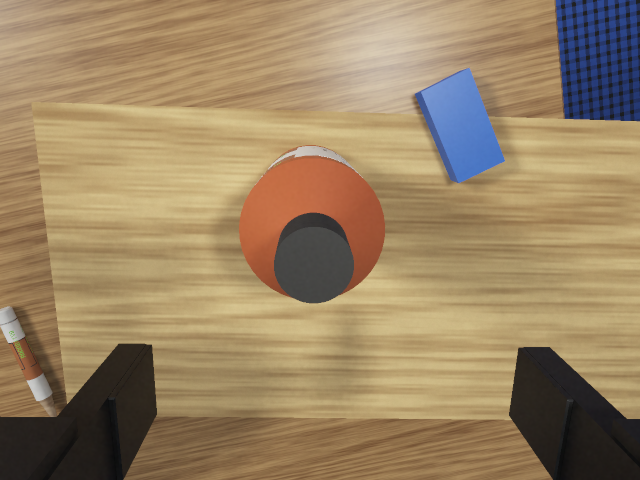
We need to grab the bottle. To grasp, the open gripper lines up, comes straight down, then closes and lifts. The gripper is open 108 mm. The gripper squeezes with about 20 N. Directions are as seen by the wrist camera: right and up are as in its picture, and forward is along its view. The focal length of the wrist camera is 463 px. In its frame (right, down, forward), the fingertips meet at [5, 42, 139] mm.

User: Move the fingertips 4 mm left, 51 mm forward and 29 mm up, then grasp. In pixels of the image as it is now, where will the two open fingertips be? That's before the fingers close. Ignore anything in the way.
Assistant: [188, 270] and [451, 273]

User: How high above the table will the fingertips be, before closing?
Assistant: 141 mm

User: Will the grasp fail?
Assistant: No

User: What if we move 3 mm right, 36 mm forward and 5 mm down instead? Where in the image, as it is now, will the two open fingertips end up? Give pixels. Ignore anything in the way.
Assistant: [197, 363] and [481, 365]

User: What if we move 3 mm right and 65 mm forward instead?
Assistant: [215, 334] and [459, 337]

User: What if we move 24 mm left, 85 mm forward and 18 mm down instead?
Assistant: [168, 363] and [391, 365]

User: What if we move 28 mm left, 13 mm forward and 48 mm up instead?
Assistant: [81, 221] and [411, 227]
